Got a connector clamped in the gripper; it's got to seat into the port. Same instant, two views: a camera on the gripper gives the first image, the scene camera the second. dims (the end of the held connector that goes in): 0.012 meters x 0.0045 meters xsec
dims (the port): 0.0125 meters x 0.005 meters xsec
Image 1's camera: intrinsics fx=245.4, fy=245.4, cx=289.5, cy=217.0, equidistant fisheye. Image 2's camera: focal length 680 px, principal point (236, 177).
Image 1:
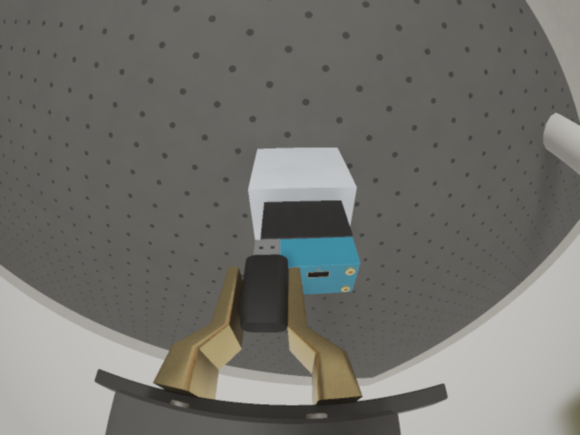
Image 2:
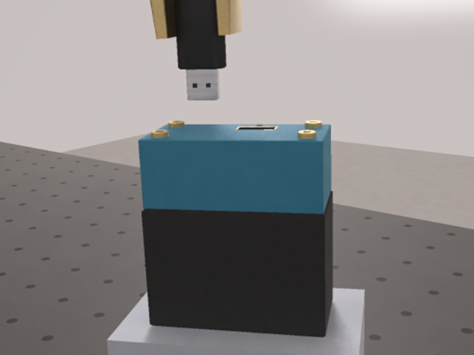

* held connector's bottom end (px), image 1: (267, 242)
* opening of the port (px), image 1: (318, 274)
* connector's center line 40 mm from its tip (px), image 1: (264, 316)
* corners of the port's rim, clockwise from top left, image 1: (308, 272), (329, 271), (328, 276), (307, 277)
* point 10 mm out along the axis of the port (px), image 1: (320, 288)
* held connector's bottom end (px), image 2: (203, 99)
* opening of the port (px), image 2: (256, 128)
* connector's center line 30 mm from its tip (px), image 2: (199, 20)
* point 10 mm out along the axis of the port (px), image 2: (255, 98)
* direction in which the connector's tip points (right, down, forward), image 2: [0.04, 0.97, 0.24]
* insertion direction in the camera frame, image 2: [0.04, 0.97, 0.25]
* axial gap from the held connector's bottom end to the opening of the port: 5.3 mm
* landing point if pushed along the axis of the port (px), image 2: (204, 112)
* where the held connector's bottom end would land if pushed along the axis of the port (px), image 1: (268, 234)
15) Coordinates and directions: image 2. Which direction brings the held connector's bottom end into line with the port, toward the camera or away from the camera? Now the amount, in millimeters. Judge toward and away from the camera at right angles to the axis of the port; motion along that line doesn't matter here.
toward, 38.2 mm
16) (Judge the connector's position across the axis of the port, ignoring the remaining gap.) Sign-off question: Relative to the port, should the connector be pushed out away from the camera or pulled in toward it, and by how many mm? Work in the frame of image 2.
In toward the camera, 38.2 mm
